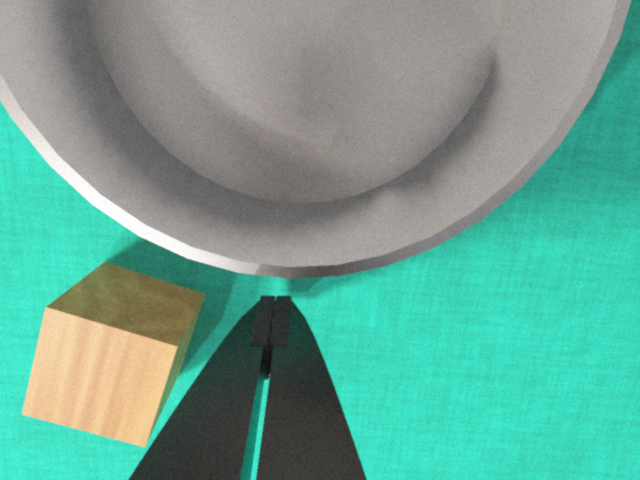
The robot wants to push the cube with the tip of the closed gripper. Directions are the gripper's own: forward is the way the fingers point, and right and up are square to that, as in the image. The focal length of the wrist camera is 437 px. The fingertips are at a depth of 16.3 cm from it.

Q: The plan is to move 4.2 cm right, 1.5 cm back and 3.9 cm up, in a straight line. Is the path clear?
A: No
